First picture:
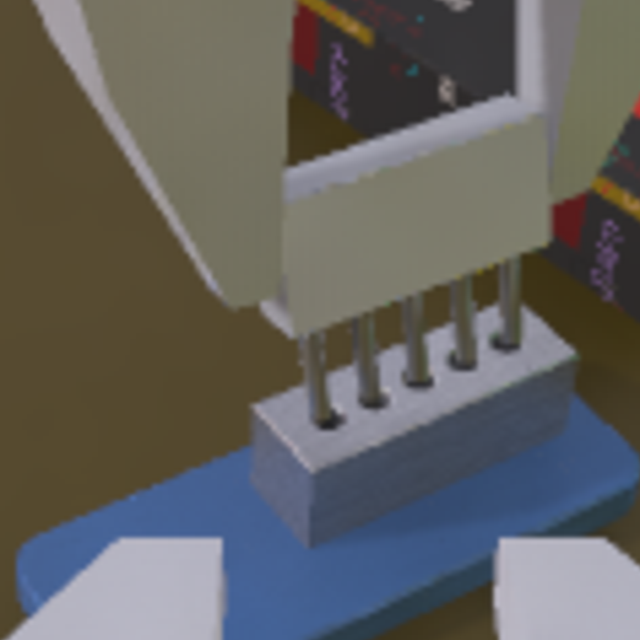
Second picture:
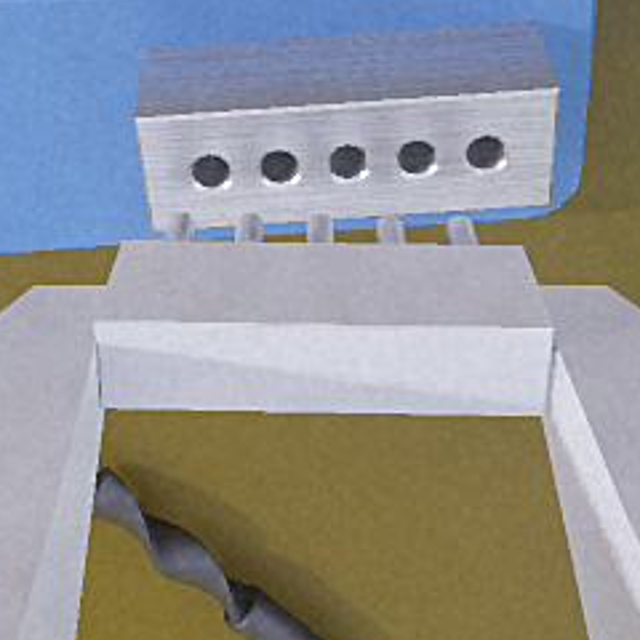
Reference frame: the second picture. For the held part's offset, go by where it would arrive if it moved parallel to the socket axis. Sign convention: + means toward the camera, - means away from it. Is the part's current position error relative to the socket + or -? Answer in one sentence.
The error is -.

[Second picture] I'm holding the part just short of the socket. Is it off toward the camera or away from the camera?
It's off away from the camera.

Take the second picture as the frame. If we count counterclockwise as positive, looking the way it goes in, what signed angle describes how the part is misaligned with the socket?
-4°

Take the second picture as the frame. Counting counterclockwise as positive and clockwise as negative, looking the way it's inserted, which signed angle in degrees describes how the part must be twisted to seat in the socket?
4°

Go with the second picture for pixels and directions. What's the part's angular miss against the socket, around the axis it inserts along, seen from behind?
4 degrees clockwise

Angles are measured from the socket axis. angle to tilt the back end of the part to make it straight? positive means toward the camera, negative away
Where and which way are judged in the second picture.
-15°

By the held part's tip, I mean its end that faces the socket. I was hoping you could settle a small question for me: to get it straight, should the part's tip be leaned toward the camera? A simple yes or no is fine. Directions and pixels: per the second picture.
Yes

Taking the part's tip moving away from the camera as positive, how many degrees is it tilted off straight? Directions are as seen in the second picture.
15°

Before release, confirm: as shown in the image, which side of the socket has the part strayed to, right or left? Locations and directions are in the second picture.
Left

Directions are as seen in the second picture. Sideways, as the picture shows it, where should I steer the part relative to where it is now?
Further right

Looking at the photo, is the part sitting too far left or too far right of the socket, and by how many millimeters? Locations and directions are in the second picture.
Too far left, 3.9 mm
